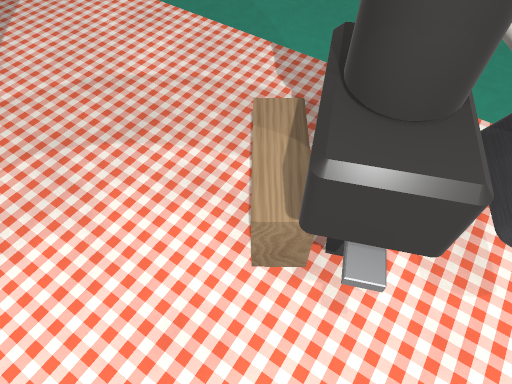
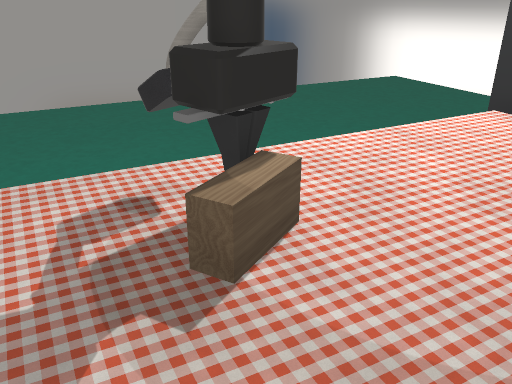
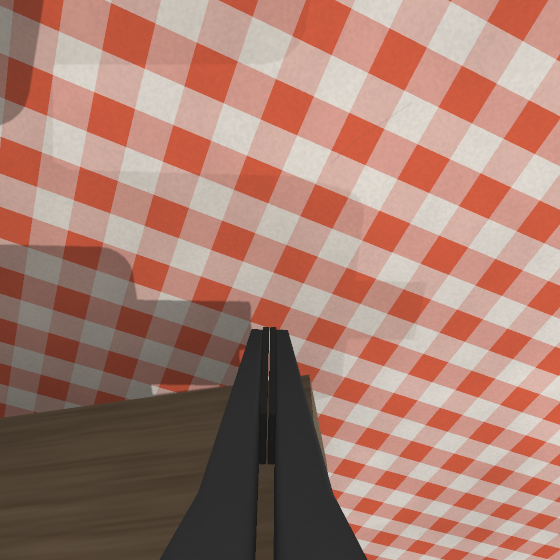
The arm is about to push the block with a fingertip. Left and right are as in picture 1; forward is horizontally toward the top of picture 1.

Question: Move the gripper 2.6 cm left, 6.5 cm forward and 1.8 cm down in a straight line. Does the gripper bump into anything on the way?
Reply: Yes.
